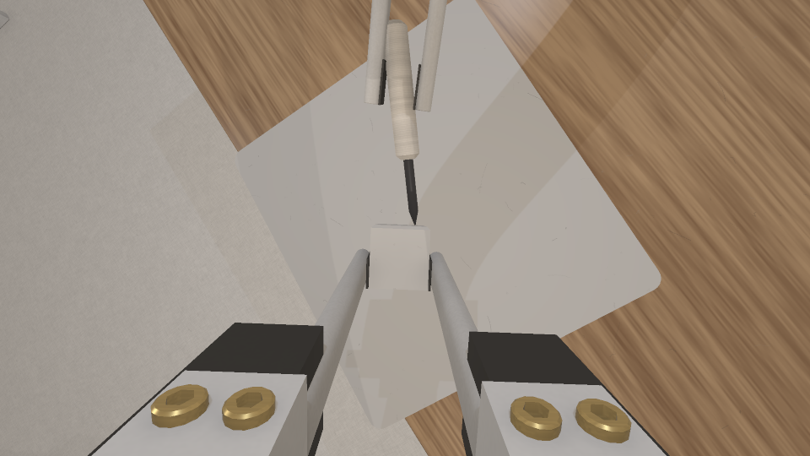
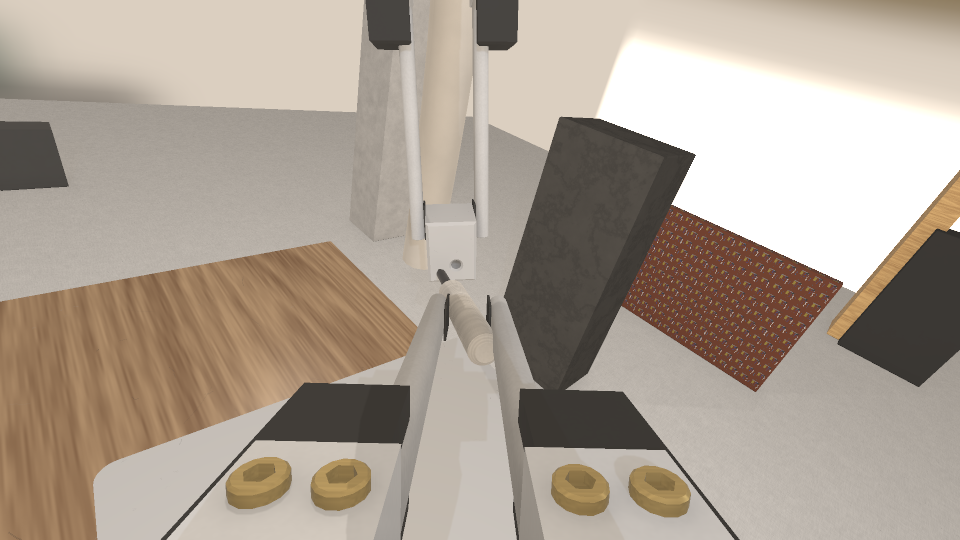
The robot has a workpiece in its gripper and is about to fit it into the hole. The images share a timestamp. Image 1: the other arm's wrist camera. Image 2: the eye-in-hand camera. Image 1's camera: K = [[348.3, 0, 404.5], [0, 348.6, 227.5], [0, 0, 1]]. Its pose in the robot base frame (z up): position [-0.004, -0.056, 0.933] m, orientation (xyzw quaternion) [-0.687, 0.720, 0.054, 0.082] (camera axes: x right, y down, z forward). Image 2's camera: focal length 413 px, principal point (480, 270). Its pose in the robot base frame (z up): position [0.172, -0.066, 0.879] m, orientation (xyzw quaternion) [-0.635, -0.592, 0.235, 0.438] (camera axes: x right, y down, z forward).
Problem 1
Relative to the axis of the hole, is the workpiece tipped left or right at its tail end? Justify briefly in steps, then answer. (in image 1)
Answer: Tip at (415, 224)
50 mm back along its center line: (403, 112)
If it were straight, that would be at (419, 116)
The difference has a component of 16.5 px left
At about 2.24 px/mm, that's 16.5 / 2.24 = 7.4 mm
Its tail end leans asin(7.4 / 50) = 9° that way, so its tip points right
Answer: Left
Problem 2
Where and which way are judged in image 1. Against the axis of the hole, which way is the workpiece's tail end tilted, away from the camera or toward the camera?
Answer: Toward
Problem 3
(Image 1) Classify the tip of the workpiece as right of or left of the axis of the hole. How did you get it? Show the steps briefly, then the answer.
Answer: Tip at (415, 224), hole at (396, 224)
Gap along the axis ≈ 0.3 mm
Pushed straight in, it lands at (414, 225)
Its miss has a component of 18.4 px right
Scale that way ≈ 2.17 px/mm
Offset = 18.4 / 2.17 = 8.5 mm
Answer: Right
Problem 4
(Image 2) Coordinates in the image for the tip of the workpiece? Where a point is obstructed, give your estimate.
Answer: (438, 269)
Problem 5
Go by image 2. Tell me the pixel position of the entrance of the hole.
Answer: (456, 265)
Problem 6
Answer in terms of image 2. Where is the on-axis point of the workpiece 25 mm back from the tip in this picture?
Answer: (448, 286)
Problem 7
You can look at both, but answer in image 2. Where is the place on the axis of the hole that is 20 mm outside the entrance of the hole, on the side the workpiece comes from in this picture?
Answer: (458, 287)
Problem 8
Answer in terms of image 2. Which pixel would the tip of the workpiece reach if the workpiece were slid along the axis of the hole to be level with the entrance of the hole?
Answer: (438, 269)
